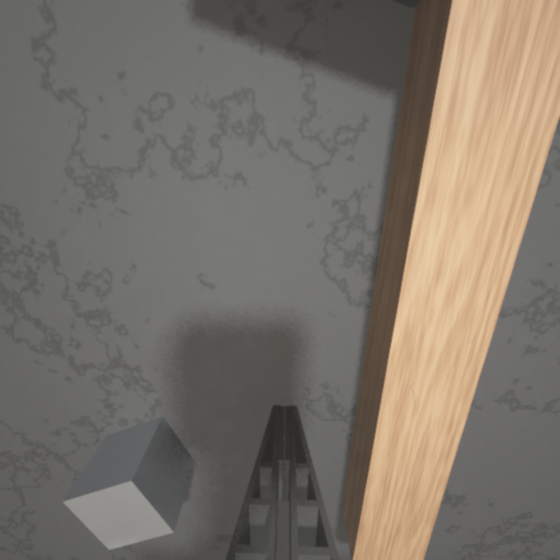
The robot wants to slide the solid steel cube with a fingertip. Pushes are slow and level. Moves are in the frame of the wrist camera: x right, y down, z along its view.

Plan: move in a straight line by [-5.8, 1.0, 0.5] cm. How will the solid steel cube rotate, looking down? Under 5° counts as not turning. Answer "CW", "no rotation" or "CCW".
CCW
